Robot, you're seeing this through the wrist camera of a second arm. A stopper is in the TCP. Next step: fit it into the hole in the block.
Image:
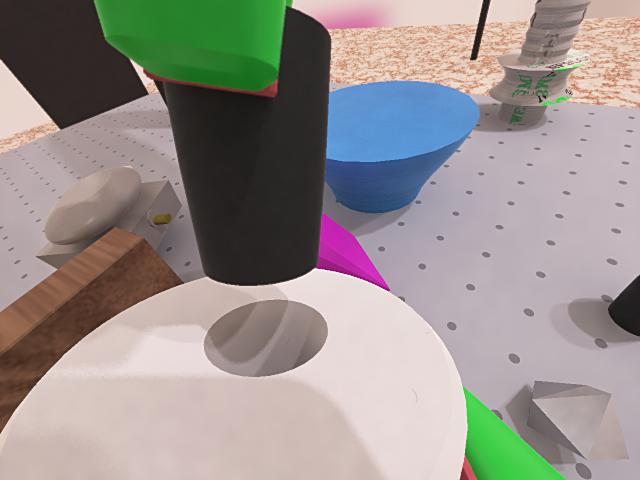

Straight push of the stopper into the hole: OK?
Yes. It's lined up and straight, so slide it straight in.
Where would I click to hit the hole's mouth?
(268, 330)
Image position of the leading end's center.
(263, 260)
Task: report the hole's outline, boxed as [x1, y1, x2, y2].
[203, 299, 327, 376]
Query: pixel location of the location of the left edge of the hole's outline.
(204, 338)
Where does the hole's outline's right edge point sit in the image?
(326, 322)
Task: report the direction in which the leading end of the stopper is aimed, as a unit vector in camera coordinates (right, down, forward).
[0.00, 0.95, 0.30]
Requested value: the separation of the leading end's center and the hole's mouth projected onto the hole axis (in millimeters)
10.8
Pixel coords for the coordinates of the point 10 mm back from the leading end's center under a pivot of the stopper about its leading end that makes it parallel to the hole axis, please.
(257, 183)
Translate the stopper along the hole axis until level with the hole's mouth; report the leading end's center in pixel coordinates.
(267, 330)
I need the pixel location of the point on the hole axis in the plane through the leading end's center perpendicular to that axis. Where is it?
(263, 260)
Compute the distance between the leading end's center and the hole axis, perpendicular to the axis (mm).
0.1
